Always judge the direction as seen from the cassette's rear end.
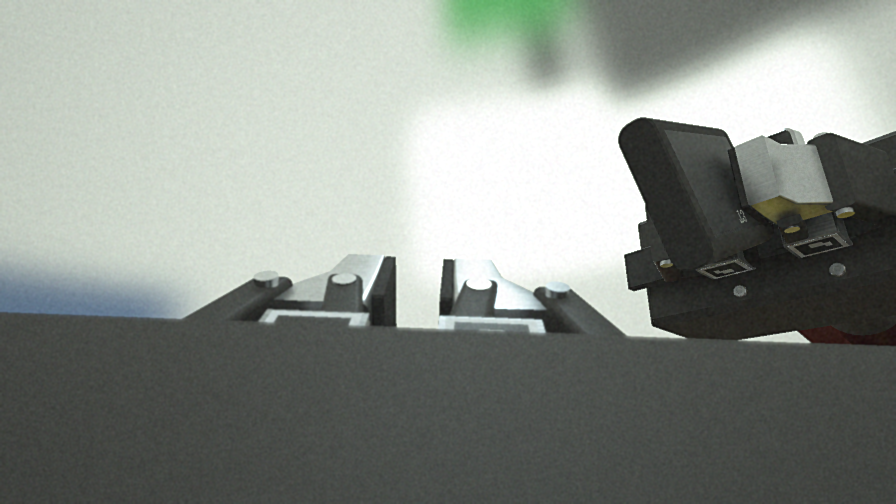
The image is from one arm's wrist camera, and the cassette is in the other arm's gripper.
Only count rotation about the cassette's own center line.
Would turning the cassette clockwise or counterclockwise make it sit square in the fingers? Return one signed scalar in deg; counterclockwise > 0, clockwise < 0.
5
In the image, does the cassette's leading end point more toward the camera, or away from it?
Toward
